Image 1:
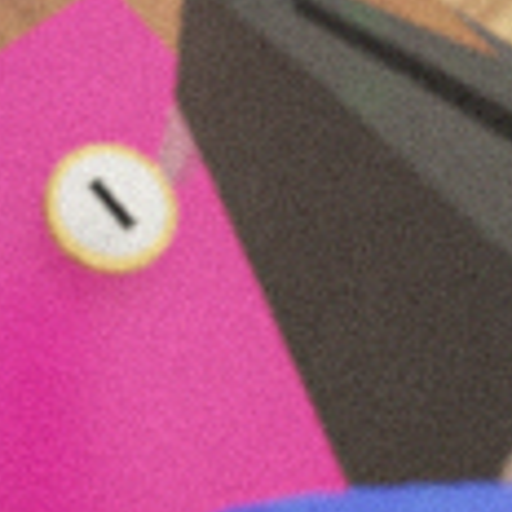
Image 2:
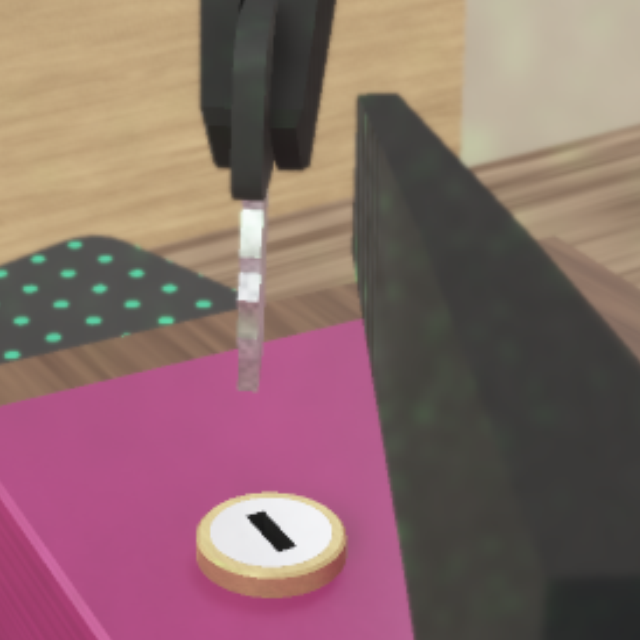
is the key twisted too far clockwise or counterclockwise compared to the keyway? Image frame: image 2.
clockwise
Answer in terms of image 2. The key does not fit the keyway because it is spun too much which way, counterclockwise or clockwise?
clockwise
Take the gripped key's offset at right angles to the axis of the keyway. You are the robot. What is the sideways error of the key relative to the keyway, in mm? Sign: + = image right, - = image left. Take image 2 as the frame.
-2.4 mm
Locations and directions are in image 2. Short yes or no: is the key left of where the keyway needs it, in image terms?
Yes
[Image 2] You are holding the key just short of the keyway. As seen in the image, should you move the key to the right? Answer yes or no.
Yes
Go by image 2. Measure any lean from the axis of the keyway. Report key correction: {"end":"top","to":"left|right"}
{"end":"top","to":"left"}
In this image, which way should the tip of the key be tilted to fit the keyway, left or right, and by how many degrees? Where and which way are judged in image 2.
Right, 2.1 degrees
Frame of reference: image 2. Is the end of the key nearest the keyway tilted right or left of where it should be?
left
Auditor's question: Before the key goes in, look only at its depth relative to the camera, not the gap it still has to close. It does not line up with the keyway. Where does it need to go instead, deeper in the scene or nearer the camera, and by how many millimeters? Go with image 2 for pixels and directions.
Nearer the camera, 2.0 mm
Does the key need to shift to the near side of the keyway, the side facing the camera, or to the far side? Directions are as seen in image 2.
near
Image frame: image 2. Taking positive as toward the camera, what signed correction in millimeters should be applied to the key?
+2.0 mm
